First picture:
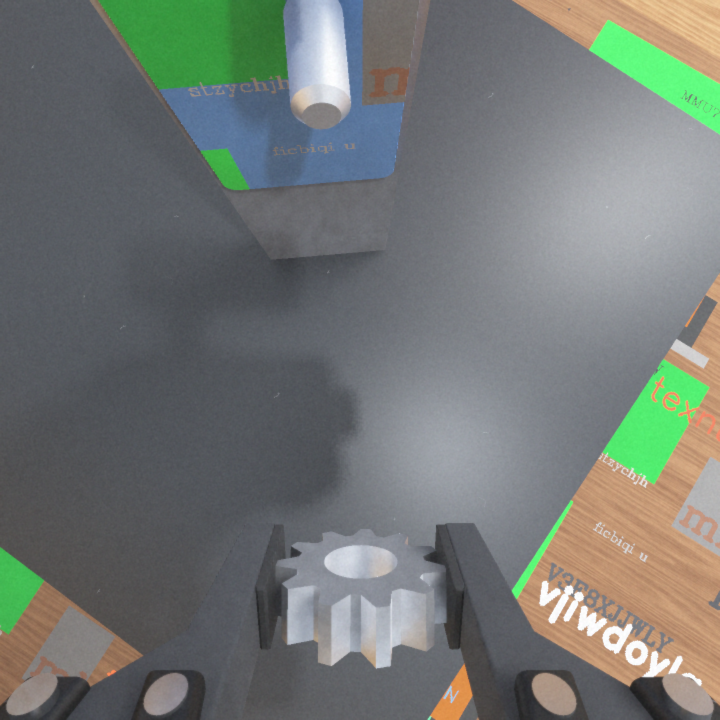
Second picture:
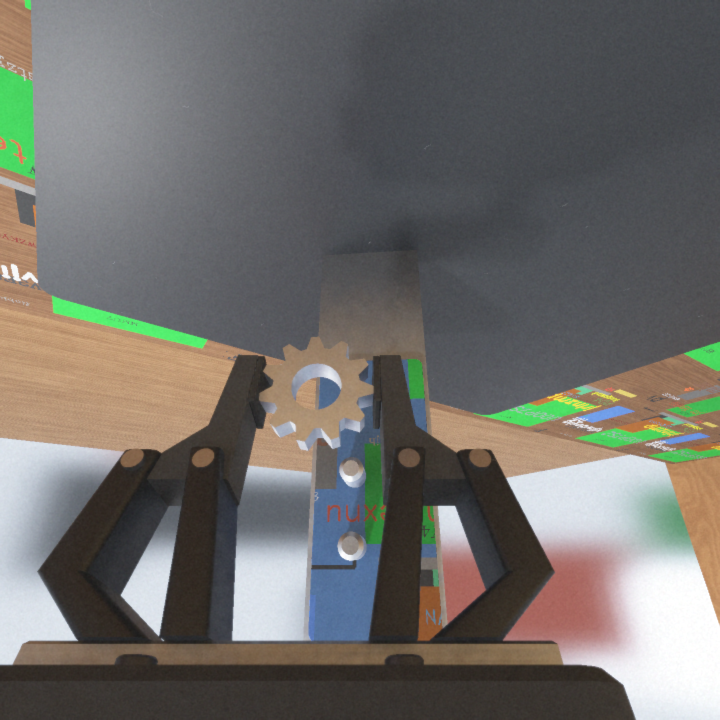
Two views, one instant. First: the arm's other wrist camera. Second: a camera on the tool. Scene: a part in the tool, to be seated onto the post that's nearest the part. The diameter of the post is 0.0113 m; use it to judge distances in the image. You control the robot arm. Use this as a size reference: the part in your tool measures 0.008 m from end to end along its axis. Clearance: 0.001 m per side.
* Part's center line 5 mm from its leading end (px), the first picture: x=360, y=588
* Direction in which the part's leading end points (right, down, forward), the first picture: [0.00, -1.00, 0.04]
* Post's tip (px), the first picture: x=321, y=116
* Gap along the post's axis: 82 mm
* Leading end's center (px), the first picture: x=360, y=560
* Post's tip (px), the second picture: x=350, y=468
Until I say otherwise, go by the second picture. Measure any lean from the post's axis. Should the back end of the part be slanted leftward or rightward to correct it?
It should be slanted leftward.
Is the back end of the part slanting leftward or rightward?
It slants rightward.
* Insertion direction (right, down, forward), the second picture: [0.09, 0.44, 0.89]
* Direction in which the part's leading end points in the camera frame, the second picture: [0.00, 0.46, 0.89]
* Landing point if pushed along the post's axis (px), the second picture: x=350, y=460
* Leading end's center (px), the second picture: x=319, y=398
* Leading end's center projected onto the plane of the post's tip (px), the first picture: x=324, y=128
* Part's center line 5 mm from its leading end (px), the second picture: x=317, y=391
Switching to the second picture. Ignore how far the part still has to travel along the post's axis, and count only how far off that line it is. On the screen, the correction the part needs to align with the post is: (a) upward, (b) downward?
(b) downward
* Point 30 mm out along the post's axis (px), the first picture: x=334, y=273
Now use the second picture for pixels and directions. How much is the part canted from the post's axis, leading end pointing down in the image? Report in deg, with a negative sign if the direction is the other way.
1
